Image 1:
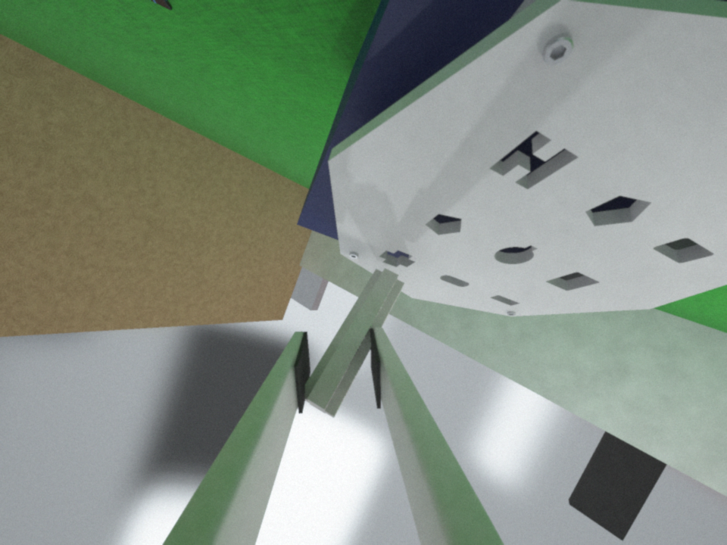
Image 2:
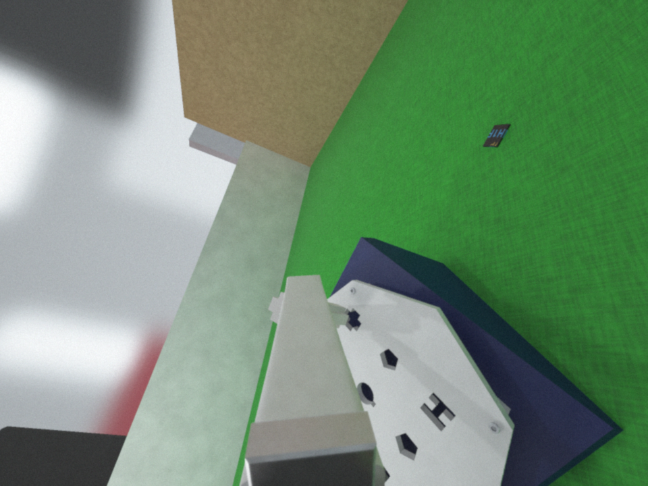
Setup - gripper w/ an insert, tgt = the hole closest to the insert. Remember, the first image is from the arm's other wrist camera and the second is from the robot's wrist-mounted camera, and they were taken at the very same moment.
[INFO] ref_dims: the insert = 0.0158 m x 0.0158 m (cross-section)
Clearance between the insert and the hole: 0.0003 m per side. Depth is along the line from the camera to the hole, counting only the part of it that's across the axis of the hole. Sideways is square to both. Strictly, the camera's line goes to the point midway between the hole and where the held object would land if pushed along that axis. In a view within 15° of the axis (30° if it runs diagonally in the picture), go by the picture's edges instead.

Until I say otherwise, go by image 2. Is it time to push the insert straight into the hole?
Not yet. Swing the insert's tail end 10° down in the image and 17° farther from the camera, pivoting on its leading end. Twist it 20° clockwise, as seen from its tail end. Shift the insert 5.0 mm down in the image and 3.9 mm closer to the camera. Then push it straight in.
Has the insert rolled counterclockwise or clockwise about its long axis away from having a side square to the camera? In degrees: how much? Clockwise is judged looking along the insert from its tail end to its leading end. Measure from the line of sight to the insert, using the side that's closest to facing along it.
15° clockwise
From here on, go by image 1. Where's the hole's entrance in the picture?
(397, 259)
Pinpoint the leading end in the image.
(388, 279)
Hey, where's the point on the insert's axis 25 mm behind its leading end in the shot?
(366, 319)
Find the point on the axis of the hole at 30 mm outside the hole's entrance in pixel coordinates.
(387, 316)
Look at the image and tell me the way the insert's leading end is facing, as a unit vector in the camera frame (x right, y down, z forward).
[0.47, -0.73, 0.50]
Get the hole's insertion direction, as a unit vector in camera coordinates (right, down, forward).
[0.19, -0.90, 0.40]
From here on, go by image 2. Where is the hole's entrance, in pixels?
(351, 319)
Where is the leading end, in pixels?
(338, 316)
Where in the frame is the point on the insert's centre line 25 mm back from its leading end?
(320, 313)
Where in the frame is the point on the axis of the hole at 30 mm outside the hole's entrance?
(324, 327)
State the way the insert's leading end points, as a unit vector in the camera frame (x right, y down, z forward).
[0.51, 0.29, 0.81]
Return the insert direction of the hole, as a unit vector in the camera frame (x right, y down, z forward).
[0.70, 0.03, 0.71]
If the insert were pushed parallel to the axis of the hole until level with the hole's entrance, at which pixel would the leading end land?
(346, 314)
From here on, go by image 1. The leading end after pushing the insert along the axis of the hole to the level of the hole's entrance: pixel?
(391, 263)
